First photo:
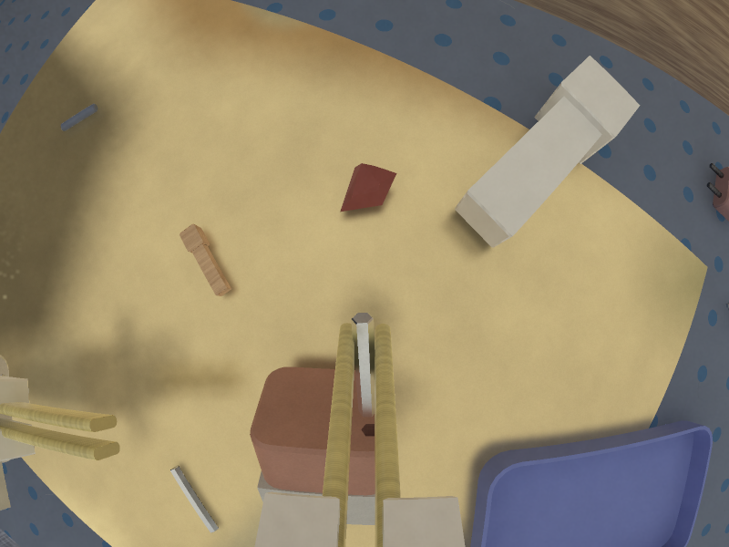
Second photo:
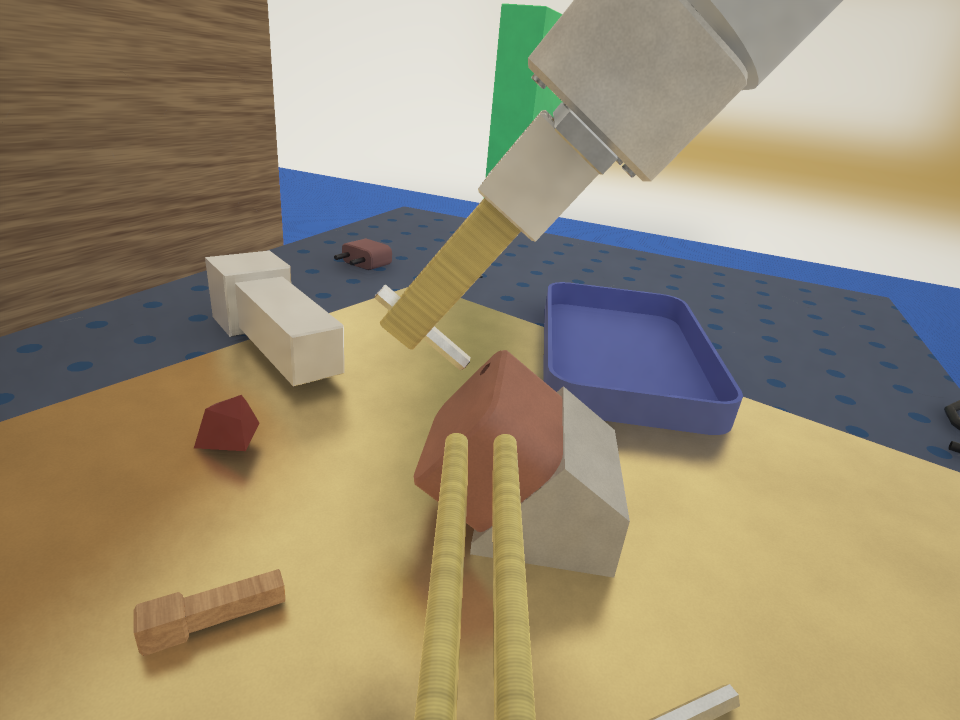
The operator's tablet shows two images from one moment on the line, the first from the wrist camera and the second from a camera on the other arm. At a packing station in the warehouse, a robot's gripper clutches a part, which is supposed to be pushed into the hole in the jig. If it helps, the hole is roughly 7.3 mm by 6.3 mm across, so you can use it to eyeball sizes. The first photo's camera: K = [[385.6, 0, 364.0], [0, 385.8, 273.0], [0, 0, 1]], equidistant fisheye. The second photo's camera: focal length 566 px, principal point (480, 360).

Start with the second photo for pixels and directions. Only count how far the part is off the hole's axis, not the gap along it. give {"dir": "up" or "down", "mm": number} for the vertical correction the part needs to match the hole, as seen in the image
{"dir": "up", "mm": 3.6}
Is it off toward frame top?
No
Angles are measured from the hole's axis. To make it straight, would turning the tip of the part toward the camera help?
Yes
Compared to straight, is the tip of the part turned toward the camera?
No
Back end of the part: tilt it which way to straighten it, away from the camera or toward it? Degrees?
Away from the camera, 4°
